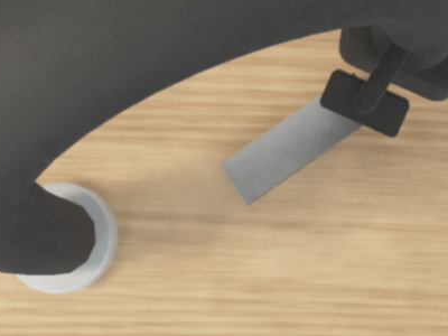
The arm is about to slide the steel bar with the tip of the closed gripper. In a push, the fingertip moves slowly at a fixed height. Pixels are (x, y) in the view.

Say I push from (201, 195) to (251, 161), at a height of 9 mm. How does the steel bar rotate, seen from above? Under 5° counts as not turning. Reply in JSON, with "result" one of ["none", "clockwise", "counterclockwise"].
{"result": "none"}
